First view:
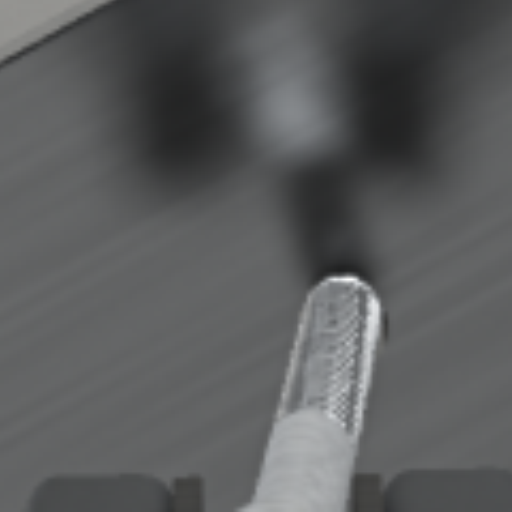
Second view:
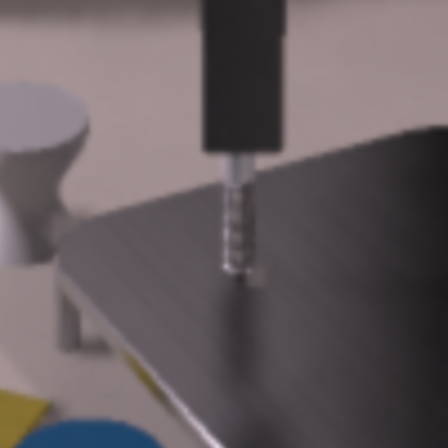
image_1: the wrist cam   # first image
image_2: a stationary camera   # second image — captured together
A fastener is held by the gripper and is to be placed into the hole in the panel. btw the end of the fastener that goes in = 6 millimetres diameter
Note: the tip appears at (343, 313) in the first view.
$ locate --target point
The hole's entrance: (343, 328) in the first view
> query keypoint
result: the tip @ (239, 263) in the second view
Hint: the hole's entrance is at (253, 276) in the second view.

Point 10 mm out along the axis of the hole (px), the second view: (253, 231)
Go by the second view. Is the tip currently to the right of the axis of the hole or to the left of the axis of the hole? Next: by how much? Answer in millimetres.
Left, 3 mm
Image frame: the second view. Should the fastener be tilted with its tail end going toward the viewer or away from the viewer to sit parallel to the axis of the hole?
Away
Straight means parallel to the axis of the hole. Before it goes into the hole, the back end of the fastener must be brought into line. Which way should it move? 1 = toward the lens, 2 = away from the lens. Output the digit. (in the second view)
2
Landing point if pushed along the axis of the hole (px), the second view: (239, 276)
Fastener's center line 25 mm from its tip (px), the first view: (304, 483)
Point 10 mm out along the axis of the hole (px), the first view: (346, 392)
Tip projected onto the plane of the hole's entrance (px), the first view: (343, 295)
